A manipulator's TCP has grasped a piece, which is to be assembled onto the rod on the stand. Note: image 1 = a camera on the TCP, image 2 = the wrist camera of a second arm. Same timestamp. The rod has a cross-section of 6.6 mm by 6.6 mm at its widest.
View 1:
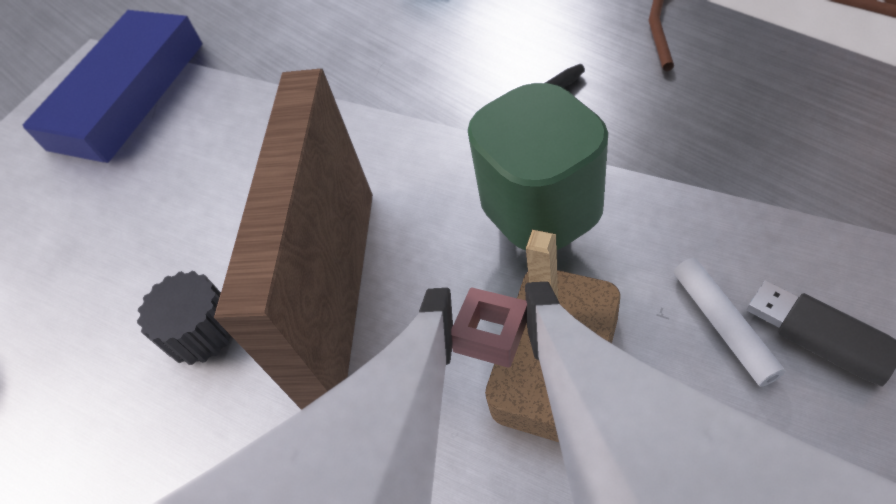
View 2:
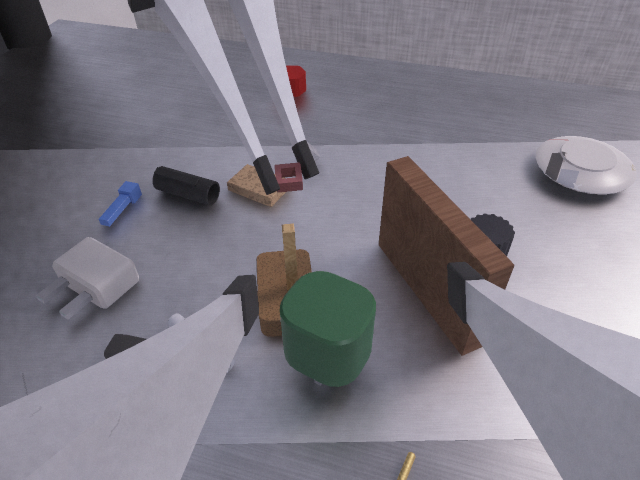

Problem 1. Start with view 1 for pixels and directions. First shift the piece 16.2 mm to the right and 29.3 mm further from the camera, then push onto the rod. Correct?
No. Swing the piece's top 4 degrees to the left and 7 degrees nearer to the camera, pivoting on its lower end. Then make that move, and slide it straight on.
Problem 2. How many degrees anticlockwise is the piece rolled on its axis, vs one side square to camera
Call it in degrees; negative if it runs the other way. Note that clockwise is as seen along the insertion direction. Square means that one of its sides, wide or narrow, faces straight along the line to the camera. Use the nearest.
-22
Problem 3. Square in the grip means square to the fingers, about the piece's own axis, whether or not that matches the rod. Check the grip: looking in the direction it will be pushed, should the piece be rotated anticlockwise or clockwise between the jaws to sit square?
It should be rotated anticlockwise between the jaws.
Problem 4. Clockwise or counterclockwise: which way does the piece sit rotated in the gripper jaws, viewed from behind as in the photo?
Clockwise
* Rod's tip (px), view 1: [540, 239]
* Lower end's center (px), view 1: [490, 335]
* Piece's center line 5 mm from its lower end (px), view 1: [489, 324]
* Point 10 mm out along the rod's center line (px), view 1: [539, 217]
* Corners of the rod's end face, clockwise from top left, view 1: [534, 230], [551, 234], [547, 248], [529, 245]
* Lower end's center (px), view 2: [289, 182]
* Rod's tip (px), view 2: [288, 227]
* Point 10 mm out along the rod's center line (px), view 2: [287, 213]
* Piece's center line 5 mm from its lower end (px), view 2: [288, 176]
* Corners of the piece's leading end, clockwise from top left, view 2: [275, 174], [300, 171], [303, 190], [277, 193]
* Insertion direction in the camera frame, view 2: [0.01, 0.71, 0.71]
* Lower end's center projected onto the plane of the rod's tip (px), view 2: [289, 187]
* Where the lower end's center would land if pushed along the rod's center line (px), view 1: [491, 342]
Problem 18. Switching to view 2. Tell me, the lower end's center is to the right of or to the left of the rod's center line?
Right
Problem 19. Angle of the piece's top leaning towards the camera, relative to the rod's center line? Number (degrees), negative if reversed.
8
